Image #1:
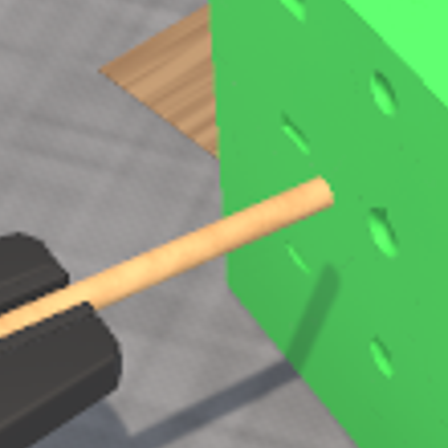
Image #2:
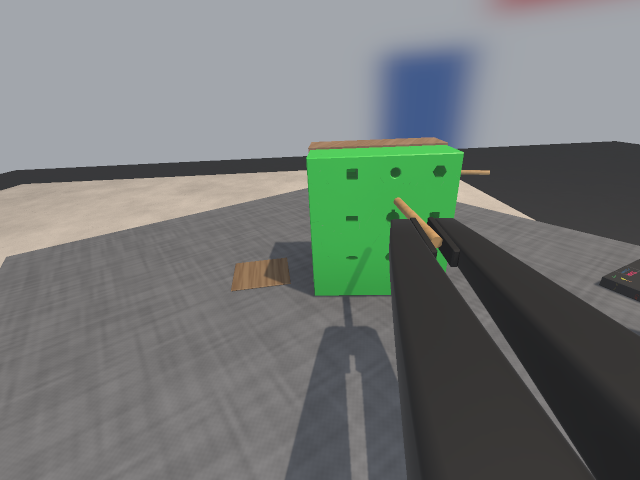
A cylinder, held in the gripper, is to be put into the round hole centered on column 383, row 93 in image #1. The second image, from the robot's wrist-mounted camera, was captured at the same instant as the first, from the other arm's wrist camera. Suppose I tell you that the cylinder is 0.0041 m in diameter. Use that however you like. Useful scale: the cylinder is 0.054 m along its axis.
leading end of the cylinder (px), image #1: x=323, y=192
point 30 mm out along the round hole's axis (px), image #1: x=168, y=183
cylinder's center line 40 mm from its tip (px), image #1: x=41, y=316
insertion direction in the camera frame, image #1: [0.82, -0.40, 0.41]
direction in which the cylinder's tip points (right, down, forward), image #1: [0.78, -0.40, 0.48]
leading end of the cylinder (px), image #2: x=397, y=201
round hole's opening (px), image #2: x=395, y=173
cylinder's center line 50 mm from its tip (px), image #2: x=432, y=238
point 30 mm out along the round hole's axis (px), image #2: x=408, y=188
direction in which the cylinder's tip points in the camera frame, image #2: [-0.01, -0.37, 0.93]
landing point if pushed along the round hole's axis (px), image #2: x=394, y=196
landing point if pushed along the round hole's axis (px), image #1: x=384, y=166

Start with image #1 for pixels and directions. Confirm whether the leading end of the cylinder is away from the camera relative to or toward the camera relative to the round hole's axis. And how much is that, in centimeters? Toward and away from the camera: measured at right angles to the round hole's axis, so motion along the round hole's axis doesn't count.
away, 0.90 cm

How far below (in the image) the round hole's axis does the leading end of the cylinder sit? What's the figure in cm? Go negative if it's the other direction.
0.84

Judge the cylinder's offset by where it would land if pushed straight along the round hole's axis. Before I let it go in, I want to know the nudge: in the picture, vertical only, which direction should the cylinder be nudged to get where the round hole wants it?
Up

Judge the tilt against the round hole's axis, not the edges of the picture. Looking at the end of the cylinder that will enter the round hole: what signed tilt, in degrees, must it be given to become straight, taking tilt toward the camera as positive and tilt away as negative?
4°

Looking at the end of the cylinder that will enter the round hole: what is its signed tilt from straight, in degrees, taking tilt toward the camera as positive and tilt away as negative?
-4°

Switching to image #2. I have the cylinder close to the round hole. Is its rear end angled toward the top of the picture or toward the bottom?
Top
